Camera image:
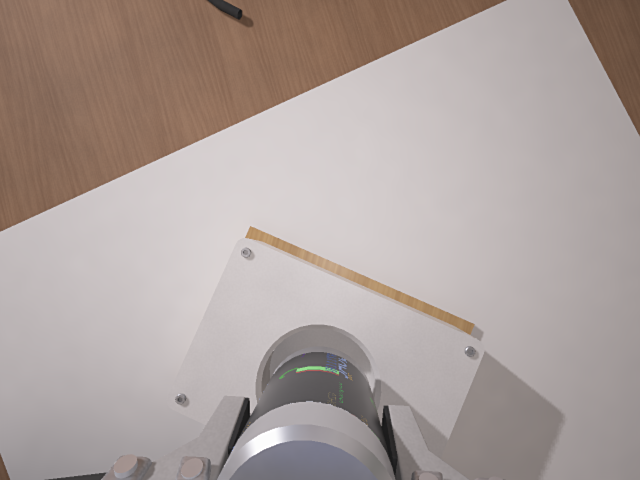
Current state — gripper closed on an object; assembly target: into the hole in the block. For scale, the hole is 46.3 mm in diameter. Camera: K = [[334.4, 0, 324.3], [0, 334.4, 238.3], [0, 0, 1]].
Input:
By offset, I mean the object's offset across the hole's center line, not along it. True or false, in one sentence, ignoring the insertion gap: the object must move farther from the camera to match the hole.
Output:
False, it must not move farther from the camera.

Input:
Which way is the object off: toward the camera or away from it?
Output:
Away from the camera, 0.8 mm.

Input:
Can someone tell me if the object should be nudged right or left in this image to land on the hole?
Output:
It should be nudged left.

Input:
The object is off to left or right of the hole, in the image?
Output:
Right

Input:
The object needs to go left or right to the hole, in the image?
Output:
Left
